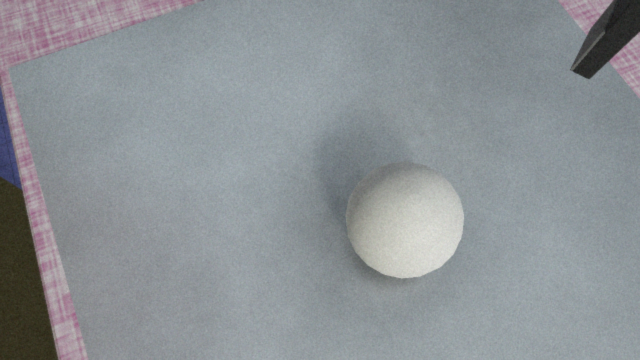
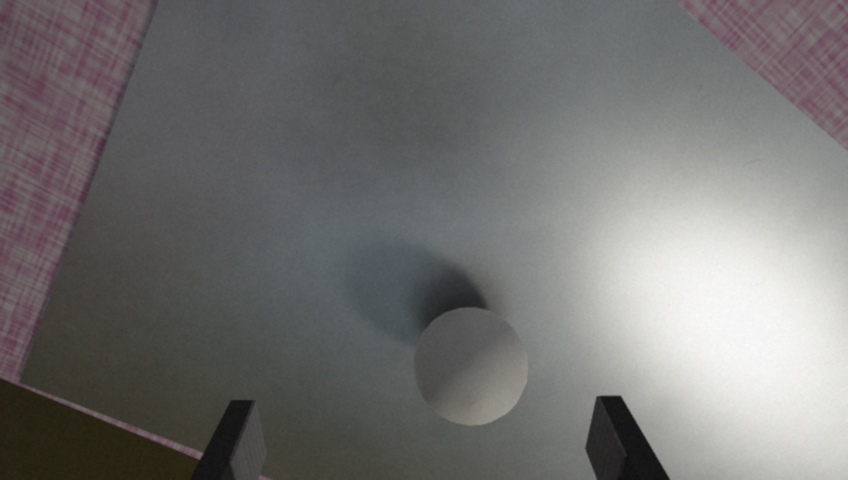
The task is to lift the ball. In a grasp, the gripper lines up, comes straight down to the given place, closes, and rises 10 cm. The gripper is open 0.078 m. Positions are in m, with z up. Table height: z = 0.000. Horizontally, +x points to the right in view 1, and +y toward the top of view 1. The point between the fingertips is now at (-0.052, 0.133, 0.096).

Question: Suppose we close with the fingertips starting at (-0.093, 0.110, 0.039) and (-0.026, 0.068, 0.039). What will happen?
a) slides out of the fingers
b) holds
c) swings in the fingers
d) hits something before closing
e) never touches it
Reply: a
